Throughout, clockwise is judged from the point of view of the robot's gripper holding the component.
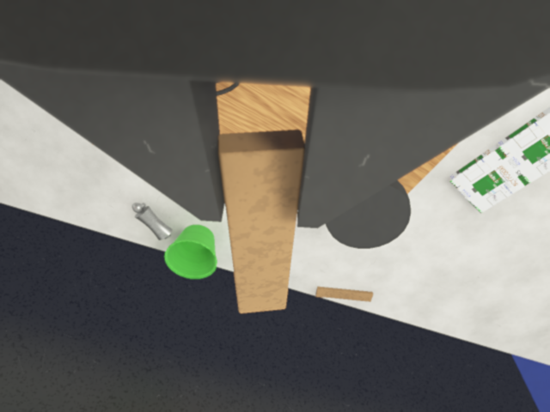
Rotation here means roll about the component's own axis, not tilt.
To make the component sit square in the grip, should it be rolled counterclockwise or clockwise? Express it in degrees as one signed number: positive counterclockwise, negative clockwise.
-10
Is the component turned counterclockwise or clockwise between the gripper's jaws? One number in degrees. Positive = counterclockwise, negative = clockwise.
10
